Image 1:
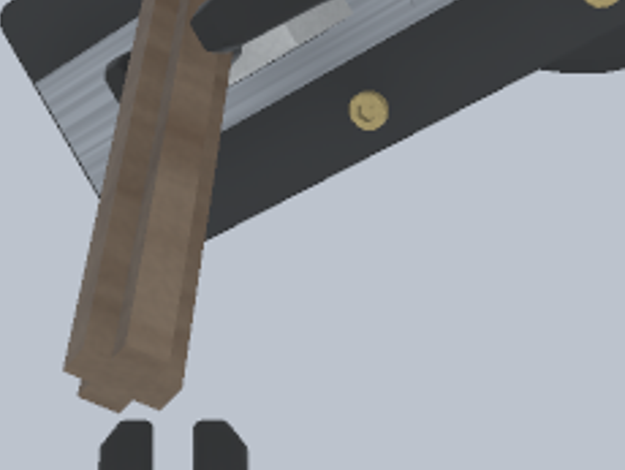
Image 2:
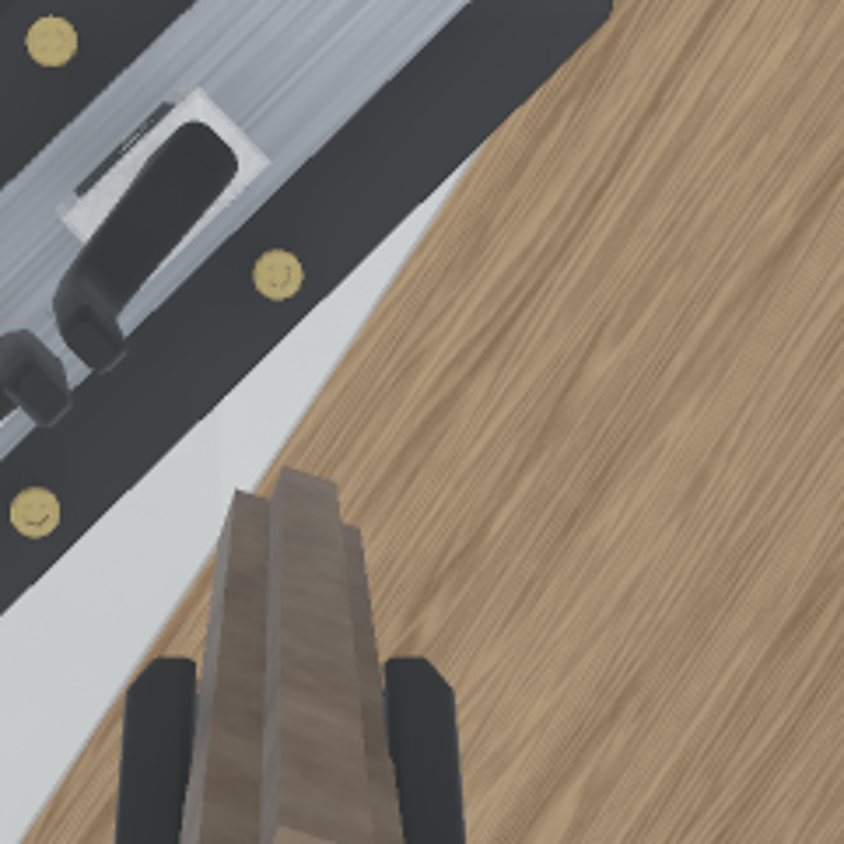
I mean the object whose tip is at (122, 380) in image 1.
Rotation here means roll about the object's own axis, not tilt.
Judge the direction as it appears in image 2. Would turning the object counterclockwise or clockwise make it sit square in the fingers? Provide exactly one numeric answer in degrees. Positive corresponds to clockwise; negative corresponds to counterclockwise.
-18.1
